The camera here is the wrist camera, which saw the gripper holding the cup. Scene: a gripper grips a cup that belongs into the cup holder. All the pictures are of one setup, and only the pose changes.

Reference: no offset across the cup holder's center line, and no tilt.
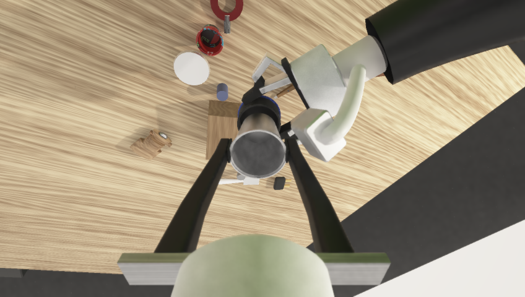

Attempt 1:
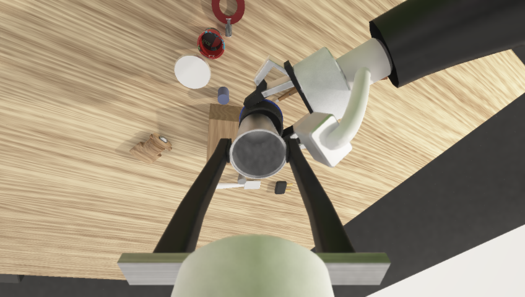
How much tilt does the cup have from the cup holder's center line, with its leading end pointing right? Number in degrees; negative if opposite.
-3
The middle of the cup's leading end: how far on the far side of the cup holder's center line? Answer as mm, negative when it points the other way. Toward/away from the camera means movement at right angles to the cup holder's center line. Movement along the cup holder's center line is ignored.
-0.9

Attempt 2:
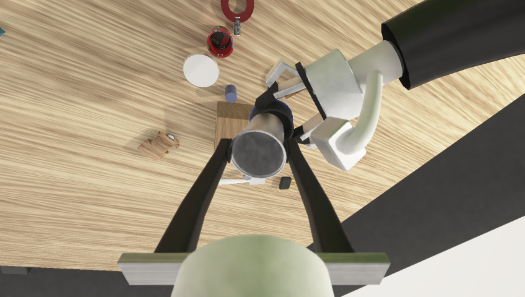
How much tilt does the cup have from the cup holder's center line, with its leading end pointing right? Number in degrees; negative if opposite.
10
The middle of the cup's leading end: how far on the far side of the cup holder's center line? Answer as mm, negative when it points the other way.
-5.1

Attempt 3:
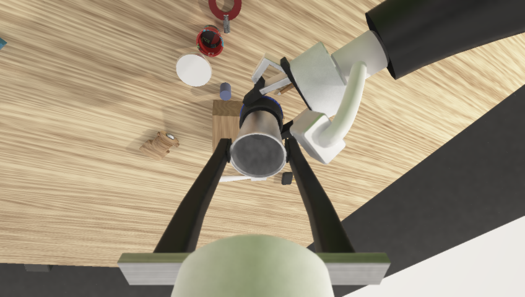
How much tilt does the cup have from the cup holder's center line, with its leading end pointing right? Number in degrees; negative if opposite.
2
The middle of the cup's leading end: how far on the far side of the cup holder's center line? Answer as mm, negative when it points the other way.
-5.2

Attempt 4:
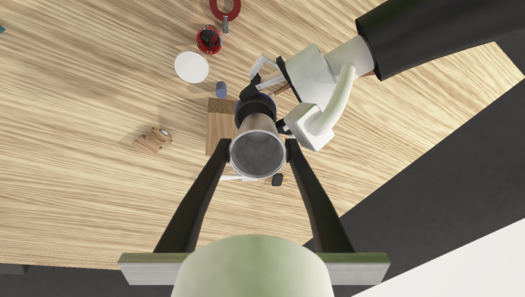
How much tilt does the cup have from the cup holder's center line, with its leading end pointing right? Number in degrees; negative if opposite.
0
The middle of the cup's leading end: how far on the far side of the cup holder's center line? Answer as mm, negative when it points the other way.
-1.3

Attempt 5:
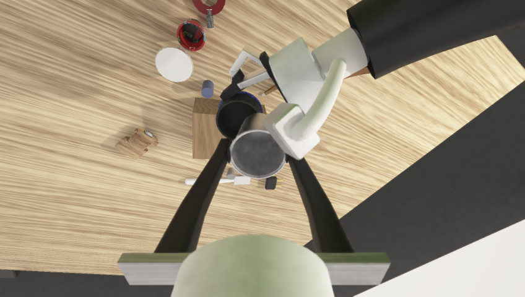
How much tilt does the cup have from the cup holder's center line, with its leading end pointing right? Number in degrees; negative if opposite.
0
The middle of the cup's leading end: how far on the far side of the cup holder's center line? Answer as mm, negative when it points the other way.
4.0

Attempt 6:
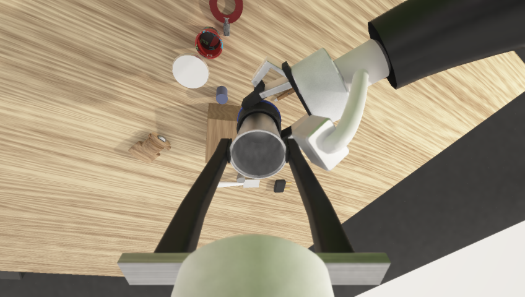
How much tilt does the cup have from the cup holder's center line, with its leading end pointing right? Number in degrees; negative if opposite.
0
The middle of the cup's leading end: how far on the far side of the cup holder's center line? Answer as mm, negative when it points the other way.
-2.6

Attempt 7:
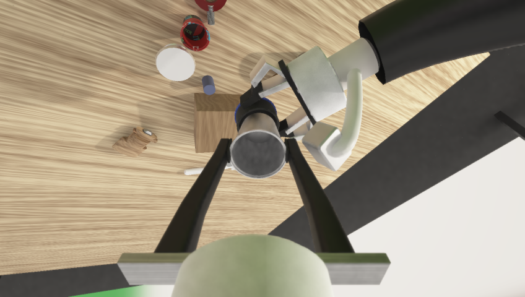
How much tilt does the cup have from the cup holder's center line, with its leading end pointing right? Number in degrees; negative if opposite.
7
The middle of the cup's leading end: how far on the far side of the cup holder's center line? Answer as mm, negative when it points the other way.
-6.6
